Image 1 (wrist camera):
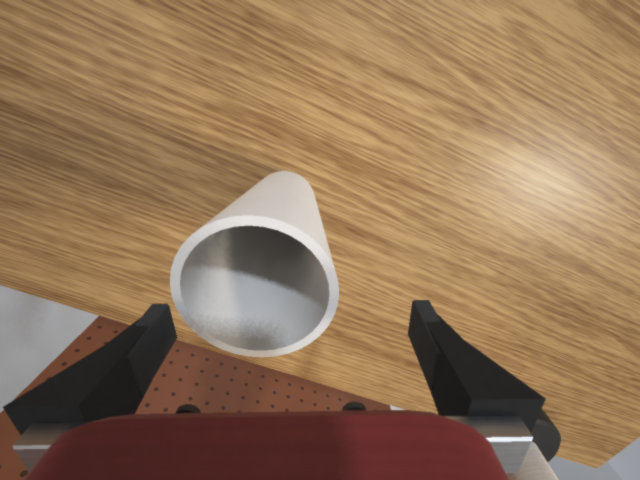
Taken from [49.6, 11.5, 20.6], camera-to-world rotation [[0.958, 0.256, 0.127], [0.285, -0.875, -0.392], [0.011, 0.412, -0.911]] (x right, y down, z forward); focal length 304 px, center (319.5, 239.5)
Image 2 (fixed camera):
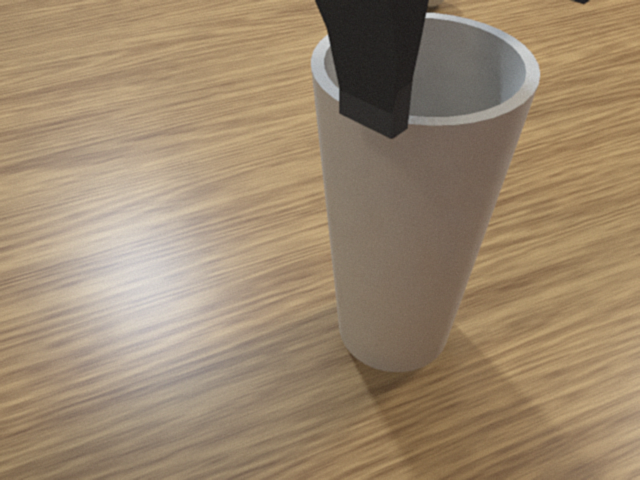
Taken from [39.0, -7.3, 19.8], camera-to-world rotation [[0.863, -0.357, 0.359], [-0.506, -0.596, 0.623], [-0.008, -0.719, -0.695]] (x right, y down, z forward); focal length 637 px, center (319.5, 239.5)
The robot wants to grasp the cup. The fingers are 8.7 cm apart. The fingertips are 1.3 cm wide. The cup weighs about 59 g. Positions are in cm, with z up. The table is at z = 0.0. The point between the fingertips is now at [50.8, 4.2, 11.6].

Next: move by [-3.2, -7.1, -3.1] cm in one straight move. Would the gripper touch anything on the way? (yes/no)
no

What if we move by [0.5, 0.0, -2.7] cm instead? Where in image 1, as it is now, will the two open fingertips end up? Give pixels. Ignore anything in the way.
[211, 284] and [403, 282]

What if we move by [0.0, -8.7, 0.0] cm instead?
[156, 460] and [337, 457]

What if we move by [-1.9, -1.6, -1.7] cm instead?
[141, 312] and [343, 310]

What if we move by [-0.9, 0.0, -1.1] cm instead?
[163, 298] and [382, 295]

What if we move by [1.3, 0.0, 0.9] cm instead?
[201, 347] and [452, 343]

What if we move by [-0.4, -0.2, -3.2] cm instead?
[194, 277] and [380, 275]

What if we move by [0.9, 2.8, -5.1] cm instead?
[243, 212] and [420, 210]

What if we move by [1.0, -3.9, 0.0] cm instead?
[188, 397] and [393, 394]
